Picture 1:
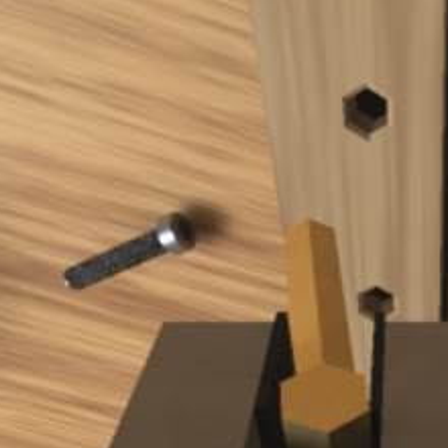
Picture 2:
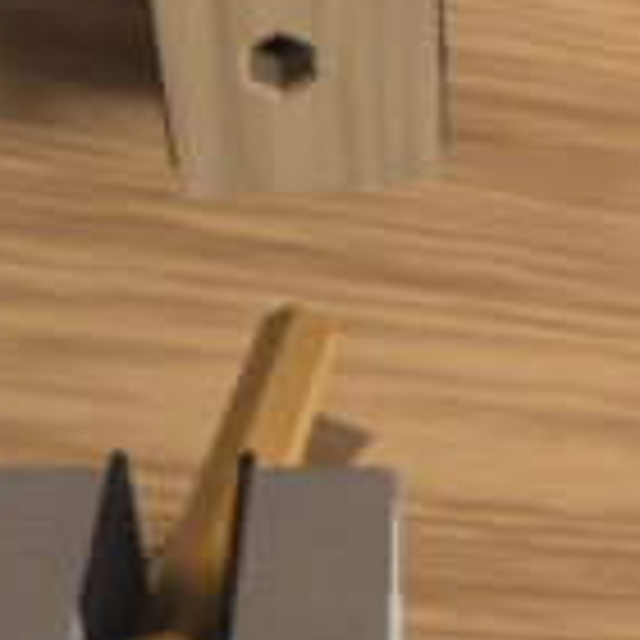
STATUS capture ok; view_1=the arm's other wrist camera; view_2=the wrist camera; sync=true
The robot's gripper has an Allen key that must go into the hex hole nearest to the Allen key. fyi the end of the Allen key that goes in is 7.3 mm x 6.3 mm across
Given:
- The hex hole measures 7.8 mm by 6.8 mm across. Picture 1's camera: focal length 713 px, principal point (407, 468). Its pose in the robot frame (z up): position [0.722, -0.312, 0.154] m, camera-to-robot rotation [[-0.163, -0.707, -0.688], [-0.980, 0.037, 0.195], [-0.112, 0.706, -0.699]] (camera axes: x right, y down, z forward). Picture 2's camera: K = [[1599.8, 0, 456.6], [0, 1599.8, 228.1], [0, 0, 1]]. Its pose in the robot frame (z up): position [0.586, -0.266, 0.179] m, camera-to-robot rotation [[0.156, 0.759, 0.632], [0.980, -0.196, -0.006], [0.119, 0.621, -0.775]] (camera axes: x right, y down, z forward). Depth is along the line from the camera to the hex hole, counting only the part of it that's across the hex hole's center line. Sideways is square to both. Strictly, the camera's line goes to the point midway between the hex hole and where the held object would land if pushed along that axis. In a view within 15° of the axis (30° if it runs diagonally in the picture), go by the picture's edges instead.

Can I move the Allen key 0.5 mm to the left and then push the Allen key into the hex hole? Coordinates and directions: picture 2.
Not yet. Tilt the Allen key's rear end 15 degrees to the right and 6 degrees further from the camera, pivoting on its tip. Then make that move, and push it straight in.
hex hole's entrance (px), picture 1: (367, 113)
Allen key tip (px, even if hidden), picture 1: (310, 241)
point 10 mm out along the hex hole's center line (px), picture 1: (358, 135)
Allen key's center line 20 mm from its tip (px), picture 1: (321, 345)
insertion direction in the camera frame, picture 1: [0.11, -0.71, 0.70]
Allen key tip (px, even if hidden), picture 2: (300, 332)
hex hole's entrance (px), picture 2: (278, 66)
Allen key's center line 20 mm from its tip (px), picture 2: (246, 481)
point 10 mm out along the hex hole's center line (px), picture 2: (281, 116)
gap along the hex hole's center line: 45.0 mm
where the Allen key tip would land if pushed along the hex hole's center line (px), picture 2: (283, 63)
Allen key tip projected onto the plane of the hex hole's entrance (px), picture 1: (364, 115)
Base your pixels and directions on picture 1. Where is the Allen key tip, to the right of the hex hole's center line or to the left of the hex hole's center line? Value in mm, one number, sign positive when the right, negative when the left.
-0.3
